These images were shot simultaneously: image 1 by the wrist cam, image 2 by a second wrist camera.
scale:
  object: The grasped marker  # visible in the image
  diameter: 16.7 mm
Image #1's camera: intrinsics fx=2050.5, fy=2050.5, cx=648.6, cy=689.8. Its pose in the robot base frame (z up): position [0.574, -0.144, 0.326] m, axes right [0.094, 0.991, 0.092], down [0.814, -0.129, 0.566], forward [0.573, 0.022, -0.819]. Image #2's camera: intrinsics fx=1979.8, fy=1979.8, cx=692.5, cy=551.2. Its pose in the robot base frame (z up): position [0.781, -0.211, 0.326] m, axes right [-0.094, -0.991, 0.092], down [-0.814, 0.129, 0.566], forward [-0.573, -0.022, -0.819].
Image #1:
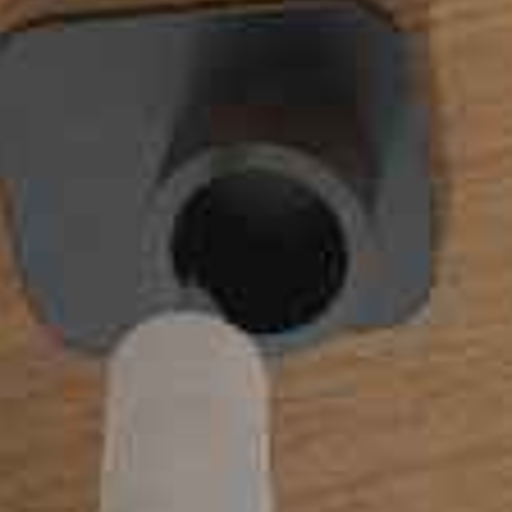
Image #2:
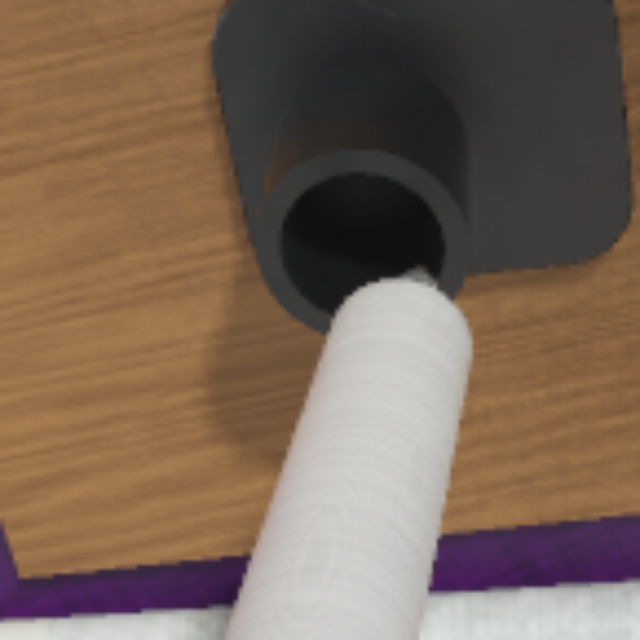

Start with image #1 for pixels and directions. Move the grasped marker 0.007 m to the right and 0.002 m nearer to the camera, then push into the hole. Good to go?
No. Tilt the grasped marker's tail end 5° to the left and 3° nearer to the camera, pivoting on its leading end. Then make that move, and push it straight in.
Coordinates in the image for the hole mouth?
x=259, y=254
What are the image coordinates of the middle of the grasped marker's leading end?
x=190, y=281
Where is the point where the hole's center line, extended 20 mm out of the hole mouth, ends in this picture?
x=248, y=323
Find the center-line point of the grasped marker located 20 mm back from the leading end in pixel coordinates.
x=189, y=366
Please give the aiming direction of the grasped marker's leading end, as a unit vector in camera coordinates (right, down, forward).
[-0.16, -0.62, 0.76]
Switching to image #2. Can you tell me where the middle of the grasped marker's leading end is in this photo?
x=420, y=271
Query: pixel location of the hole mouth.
x=362, y=249
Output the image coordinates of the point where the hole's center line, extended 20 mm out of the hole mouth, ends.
x=355, y=321
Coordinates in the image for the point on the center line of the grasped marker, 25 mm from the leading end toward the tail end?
x=399, y=352
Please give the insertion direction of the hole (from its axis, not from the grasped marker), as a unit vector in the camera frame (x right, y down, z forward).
[-0.09, -0.57, 0.82]
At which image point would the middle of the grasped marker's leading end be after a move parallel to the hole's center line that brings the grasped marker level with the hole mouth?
x=421, y=246
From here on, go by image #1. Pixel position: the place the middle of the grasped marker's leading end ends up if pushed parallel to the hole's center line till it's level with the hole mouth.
x=195, y=256
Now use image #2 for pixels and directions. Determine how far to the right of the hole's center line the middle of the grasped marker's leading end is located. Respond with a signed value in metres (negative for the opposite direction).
0.008
